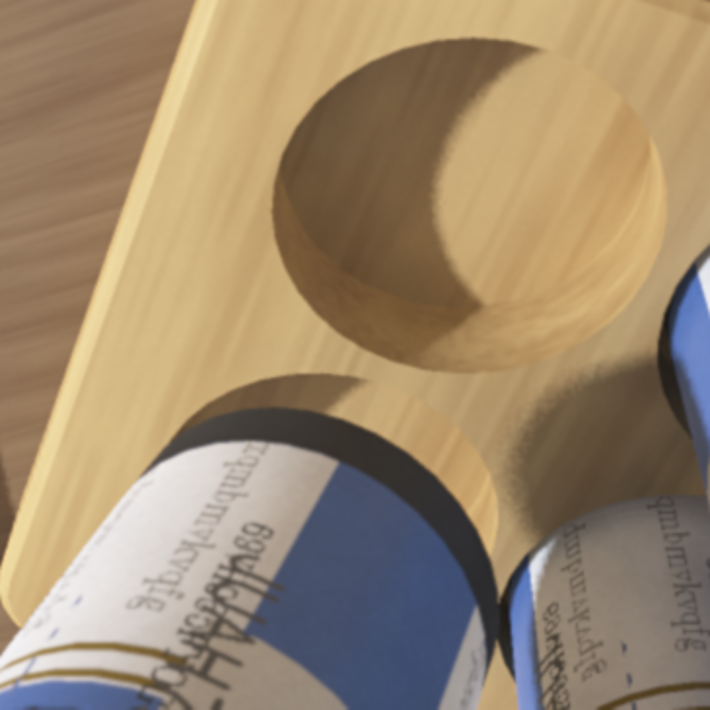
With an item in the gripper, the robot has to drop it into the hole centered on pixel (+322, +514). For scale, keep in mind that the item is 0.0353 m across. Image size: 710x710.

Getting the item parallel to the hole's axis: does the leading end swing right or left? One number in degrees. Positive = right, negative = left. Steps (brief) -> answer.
Leading end at [311, 570]
10 mm back along its center line: [278, 631]
If it were straight, that would be at [305, 648]
The difference has a component of 28.6 px left
At about 11.58 px/mm, that's 28.6 / 11.58 = 2.5 mm
Its back end leans asin(2.5 / 10) = 14° that way, so its leading end points right
Answer: -14
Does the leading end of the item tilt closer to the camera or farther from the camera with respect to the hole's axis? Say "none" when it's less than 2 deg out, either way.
Farther
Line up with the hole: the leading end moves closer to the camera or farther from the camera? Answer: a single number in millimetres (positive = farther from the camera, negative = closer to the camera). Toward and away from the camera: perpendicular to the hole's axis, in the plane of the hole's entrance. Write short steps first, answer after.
Leading end at [311, 570], hole at [322, 514]
Gap along the axis ≈ 29.9 mm
Pushed straight in, it lands at [323, 381]
Its miss has a component of 132.6 px closer to the camera
Scale that way ≈ 7.23 px/mm
Offset = 132.6 / 7.23 = 18.3 mm
Answer: 18.3
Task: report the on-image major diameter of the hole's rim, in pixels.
345
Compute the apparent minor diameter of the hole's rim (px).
265
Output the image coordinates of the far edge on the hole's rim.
[314, 640]
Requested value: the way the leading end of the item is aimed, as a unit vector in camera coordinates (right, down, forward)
[0.39, -0.33, 0.86]
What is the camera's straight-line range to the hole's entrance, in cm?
19.3 cm
